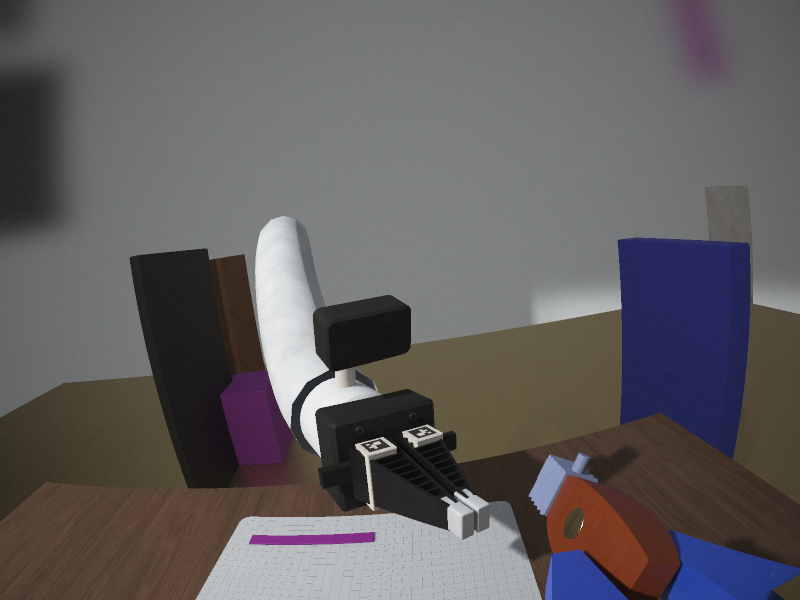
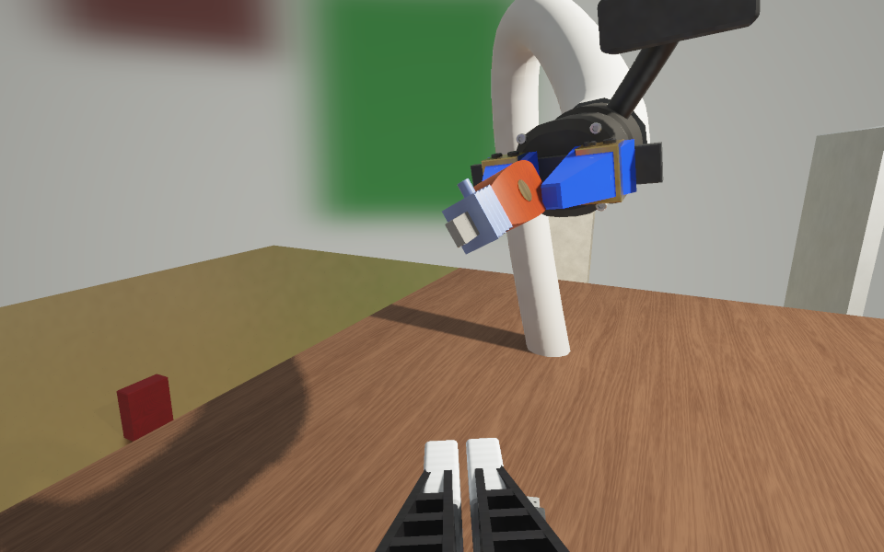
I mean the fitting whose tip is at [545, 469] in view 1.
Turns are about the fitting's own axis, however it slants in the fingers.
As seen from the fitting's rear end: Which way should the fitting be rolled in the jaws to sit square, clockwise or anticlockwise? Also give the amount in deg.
anticlockwise, 22°
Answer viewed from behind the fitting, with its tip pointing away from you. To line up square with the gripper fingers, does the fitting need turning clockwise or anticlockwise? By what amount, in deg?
anticlockwise, 22°
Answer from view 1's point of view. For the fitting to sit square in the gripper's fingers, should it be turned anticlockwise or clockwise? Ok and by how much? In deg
anticlockwise, 22°
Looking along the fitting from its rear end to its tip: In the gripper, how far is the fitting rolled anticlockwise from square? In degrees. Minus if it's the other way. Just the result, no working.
-22
